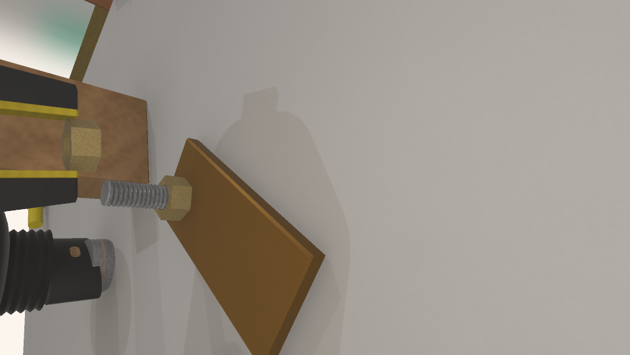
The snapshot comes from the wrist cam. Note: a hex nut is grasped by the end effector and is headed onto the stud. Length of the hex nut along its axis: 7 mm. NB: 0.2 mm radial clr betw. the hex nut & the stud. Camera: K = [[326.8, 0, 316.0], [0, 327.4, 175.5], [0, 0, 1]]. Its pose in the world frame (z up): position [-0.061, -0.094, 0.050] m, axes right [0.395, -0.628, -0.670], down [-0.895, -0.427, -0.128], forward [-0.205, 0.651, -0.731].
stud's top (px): (104, 192)
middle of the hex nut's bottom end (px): (95, 146)
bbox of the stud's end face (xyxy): [100, 179, 108, 205]
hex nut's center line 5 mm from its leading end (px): (74, 145)
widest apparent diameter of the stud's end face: 27 px
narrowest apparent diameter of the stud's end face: 8 px
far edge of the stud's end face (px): (100, 191)
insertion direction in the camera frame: [0.67, 0.13, 0.73]
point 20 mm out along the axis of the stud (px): (11, 185)
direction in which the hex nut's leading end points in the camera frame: [0.69, 0.00, 0.73]
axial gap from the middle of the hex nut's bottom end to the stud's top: 4 mm
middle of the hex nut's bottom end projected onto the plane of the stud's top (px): (110, 148)
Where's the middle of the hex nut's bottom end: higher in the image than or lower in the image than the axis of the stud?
higher
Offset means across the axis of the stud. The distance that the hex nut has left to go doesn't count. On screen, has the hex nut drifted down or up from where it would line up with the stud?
Up
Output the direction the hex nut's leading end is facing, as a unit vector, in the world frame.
[0.12, 0.04, -0.99]
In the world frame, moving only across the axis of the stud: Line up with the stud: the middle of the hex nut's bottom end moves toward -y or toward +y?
-y
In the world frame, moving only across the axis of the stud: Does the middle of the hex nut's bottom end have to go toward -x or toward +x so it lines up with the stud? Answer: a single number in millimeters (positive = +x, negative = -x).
-12
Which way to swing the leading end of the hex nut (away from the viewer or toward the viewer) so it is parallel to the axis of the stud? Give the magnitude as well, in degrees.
0.6 degrees away
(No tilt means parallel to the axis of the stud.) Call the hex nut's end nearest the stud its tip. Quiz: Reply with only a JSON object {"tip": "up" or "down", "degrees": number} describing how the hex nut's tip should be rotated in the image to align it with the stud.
{"tip": "down", "degrees": 7.4}
